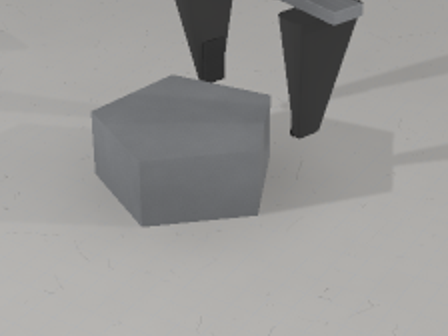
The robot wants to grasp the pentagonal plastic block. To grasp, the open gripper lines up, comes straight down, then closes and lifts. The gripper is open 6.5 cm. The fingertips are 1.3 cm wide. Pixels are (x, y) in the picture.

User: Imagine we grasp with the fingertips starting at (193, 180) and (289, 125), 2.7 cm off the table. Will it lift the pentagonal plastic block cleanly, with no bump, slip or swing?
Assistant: No.
